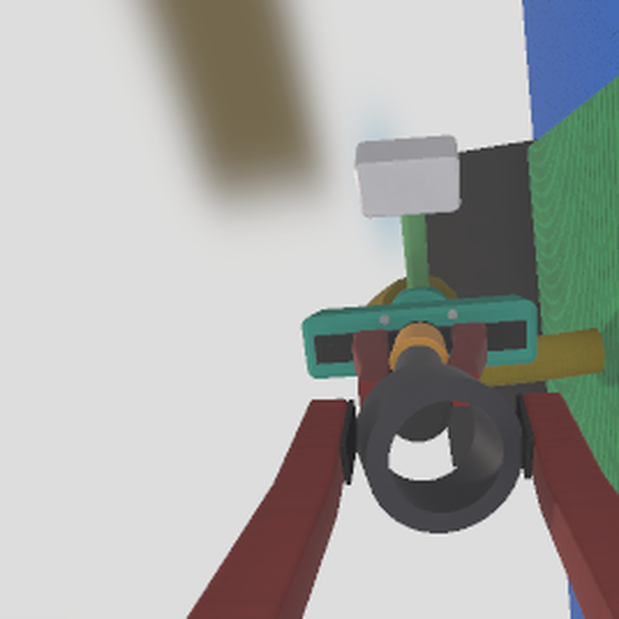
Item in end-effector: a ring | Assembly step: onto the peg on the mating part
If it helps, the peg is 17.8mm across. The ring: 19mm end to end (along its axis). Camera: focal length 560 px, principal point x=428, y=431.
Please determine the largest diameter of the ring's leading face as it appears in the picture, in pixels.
142
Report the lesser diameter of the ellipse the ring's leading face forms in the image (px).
132
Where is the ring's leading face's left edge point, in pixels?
x=354, y=436
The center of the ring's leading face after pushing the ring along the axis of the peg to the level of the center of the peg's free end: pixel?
x=425, y=415
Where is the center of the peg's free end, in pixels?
x=417, y=412
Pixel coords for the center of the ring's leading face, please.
x=426, y=432
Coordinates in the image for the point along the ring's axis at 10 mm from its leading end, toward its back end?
x=436, y=445
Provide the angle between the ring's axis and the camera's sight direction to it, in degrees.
21
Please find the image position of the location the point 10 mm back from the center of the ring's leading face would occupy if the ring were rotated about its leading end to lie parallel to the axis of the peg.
x=426, y=446
